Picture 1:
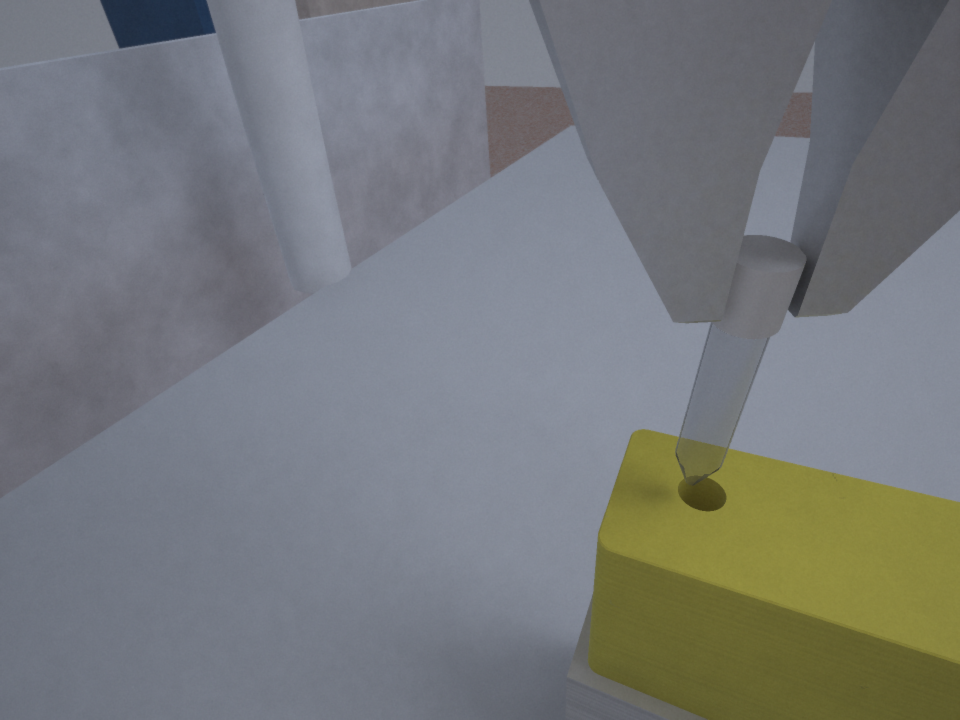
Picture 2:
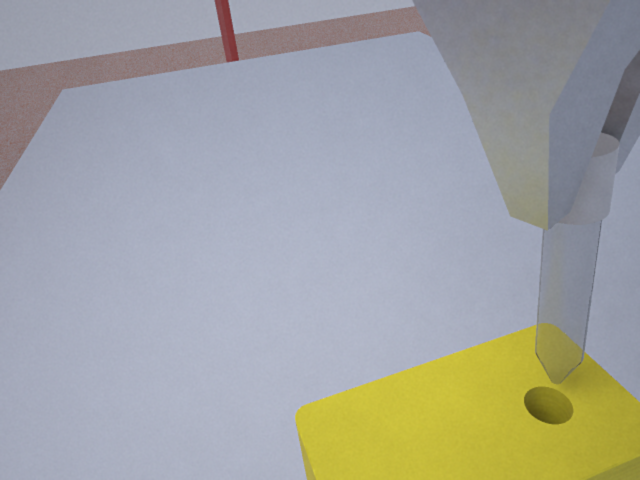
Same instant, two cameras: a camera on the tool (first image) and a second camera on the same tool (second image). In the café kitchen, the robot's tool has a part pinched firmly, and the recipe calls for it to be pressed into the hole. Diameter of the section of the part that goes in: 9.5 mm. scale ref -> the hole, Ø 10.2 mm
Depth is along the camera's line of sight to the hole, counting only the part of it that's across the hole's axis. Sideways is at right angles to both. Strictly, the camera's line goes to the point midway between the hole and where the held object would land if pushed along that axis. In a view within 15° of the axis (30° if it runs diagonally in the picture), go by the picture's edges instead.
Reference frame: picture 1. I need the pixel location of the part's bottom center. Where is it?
(690, 481)
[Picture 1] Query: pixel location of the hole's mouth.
(701, 492)
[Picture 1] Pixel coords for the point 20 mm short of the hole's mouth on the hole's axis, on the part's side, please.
(717, 426)
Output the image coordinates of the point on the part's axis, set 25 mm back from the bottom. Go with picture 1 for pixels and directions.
(717, 398)
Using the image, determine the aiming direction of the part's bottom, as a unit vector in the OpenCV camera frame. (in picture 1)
[0.05, 0.76, 0.65]
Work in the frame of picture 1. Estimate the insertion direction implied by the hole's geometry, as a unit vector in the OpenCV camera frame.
[0.07, 0.81, 0.58]
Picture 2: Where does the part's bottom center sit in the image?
(556, 380)
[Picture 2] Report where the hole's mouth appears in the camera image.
(548, 404)
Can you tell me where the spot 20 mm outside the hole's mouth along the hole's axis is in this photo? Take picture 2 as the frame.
(563, 340)
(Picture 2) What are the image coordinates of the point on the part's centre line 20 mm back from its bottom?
(563, 311)
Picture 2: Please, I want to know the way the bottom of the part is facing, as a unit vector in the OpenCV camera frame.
[0.17, 0.84, 0.52]
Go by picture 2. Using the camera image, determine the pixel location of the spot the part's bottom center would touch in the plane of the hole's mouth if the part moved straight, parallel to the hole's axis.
(552, 394)
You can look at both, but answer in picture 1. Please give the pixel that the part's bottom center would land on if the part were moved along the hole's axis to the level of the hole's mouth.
(687, 495)
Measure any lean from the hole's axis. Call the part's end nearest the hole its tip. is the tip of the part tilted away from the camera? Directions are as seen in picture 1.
yes
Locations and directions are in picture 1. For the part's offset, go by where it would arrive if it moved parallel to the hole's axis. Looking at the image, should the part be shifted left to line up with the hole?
No
